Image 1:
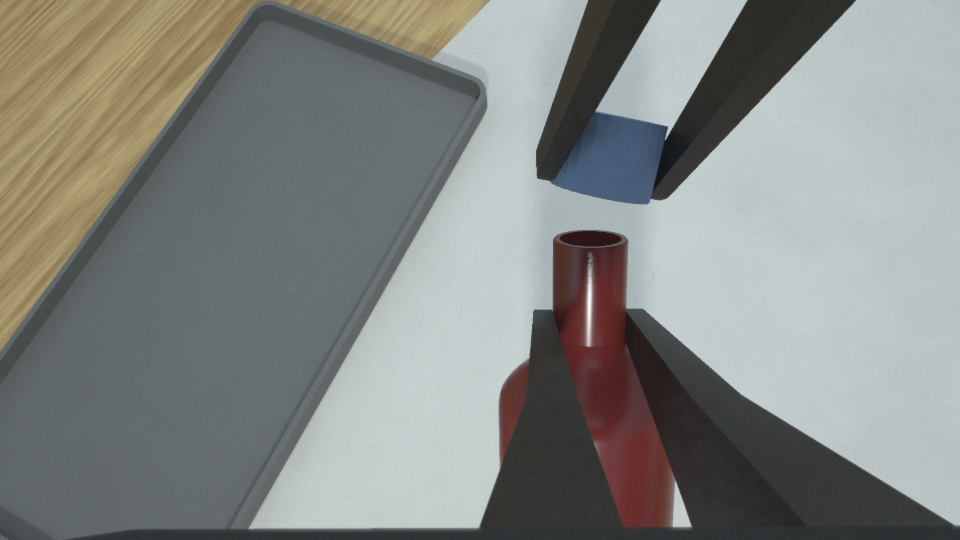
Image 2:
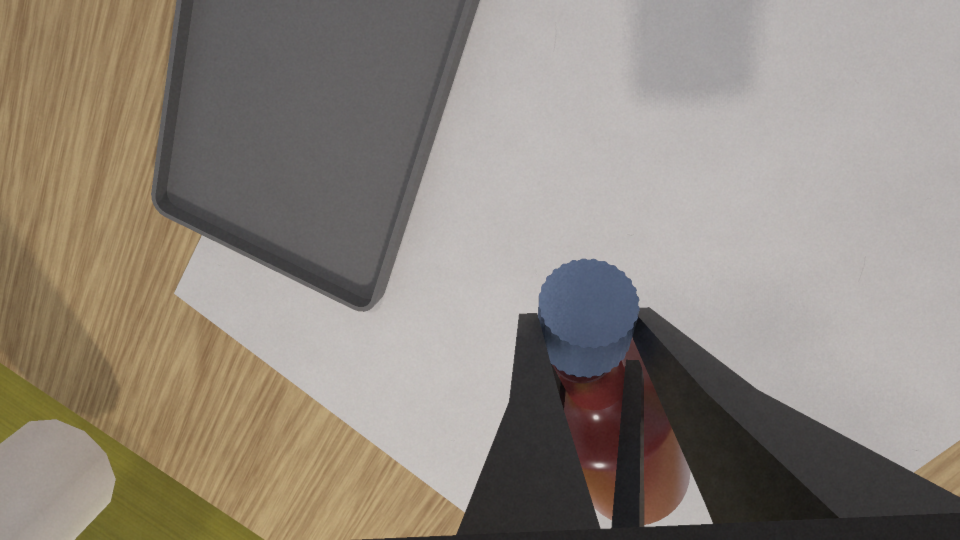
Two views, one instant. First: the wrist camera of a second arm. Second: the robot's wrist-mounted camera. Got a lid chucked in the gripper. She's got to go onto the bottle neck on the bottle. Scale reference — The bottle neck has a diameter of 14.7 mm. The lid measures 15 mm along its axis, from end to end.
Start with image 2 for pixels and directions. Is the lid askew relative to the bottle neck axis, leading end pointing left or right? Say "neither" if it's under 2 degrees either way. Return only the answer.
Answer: Left
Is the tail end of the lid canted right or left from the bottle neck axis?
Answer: Right
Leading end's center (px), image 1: [599, 192]
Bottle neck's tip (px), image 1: [590, 238]
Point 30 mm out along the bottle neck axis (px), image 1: [593, 81]
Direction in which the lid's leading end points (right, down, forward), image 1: [-0.19, 0.95, 0.23]
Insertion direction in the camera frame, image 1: [0.02, 0.96, 0.28]
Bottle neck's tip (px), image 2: [582, 350]
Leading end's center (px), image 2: [583, 333]
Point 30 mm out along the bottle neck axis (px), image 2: [557, 292]
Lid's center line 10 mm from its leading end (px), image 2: [587, 312]
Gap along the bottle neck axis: 9.1 mm
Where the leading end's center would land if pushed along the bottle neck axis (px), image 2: [590, 349]
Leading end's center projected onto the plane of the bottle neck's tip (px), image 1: [598, 237]
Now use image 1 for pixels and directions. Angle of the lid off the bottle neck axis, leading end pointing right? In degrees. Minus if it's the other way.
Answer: -12
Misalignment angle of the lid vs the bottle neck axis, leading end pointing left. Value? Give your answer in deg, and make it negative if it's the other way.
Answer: 12
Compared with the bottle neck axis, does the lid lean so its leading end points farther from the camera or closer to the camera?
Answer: Closer
